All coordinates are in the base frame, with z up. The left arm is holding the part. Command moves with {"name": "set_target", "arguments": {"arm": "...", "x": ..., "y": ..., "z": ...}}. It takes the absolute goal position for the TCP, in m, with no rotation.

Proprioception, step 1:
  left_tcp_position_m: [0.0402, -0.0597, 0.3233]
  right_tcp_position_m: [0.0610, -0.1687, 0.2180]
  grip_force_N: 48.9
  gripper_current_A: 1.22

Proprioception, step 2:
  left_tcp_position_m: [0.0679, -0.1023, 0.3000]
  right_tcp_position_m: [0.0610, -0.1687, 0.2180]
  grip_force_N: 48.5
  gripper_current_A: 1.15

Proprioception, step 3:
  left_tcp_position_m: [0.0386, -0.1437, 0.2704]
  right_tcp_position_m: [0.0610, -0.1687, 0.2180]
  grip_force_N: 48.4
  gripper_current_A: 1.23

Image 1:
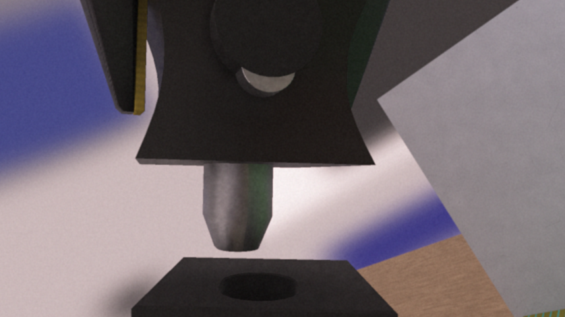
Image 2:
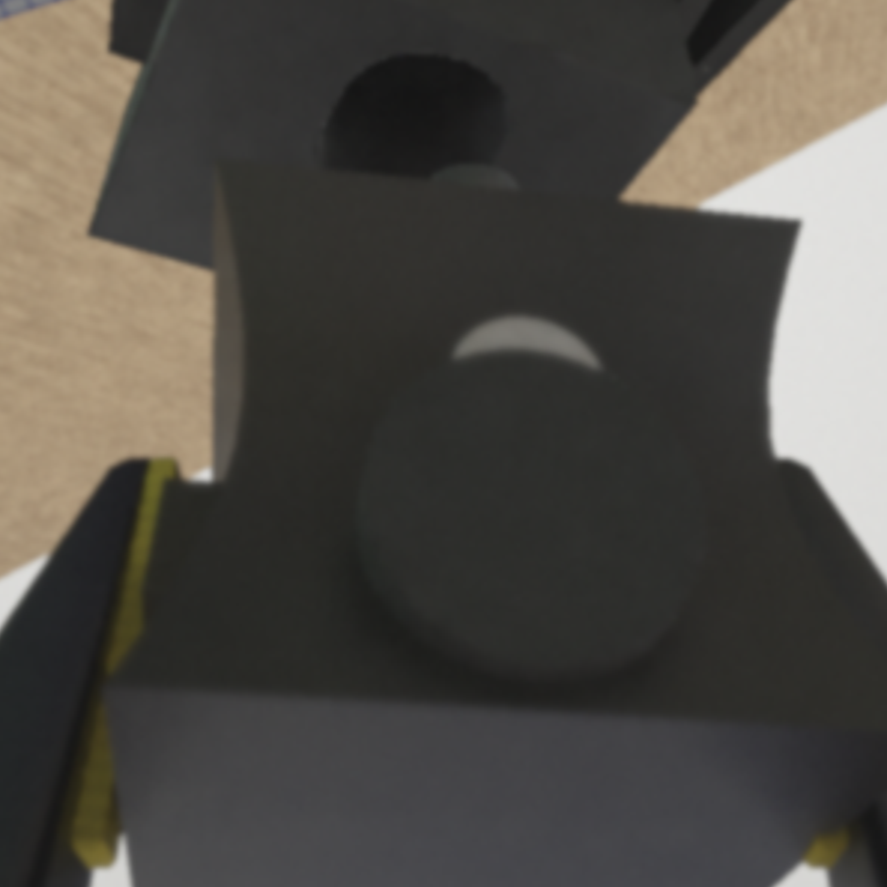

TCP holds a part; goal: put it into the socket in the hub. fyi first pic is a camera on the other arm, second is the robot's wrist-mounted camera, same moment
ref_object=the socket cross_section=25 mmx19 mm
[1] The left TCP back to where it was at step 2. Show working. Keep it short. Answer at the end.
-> Now at [0.0386, -0.1437, 0.2704]
Move by [0.0293, 0.0414, 0.0296]
x: 0.0386 + 0.0293 = 0.0679
y: -0.1437 + 0.0414 = -0.1023
z: 0.2704 + 0.0296 = 0.3000
Answer: {"name": "set_target", "arguments": {"arm": "left", "x": 0.0679, "y": -0.1023, "z": 0.3000}}

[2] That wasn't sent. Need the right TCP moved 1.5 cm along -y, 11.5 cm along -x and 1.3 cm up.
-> {"name": "set_target", "arguments": {"arm": "right", "x": -0.0540, "y": -0.1837, "z": 0.2310}}
